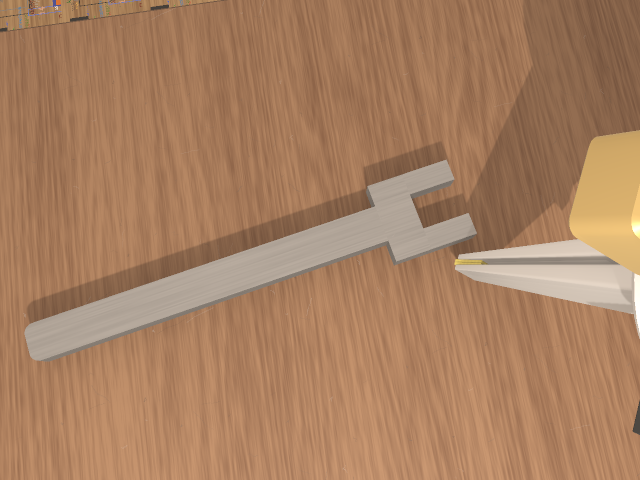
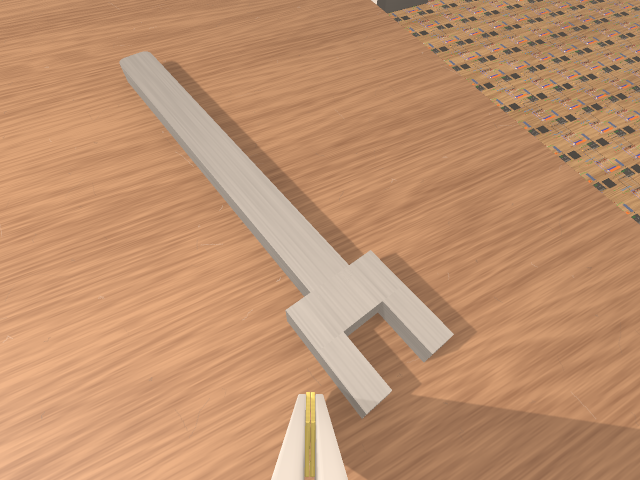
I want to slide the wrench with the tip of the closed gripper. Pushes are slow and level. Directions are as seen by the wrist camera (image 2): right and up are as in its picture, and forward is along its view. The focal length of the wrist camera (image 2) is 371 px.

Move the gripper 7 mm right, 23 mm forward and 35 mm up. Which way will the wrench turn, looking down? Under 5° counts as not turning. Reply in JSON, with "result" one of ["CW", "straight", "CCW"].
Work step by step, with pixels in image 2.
The push goes from (310, 415) to (329, 297).
In image 2, it goes mostly up.
The center of mass is at (248, 191).
The push's line passes right of the center of mass.
Pushing up, right of the center of mass, turns it counterclockwise.
Answer: {"result": "CCW"}
